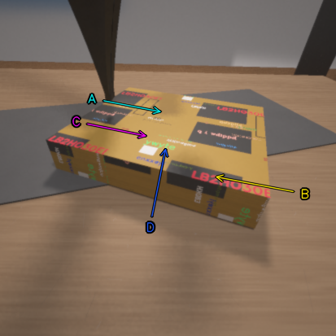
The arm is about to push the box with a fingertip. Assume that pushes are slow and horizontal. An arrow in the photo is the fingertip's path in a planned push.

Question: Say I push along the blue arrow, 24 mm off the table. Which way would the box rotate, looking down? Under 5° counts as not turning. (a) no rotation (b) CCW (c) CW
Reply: a

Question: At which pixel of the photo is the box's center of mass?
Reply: (171, 134)

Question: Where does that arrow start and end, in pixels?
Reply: From (151, 216) to (165, 149)
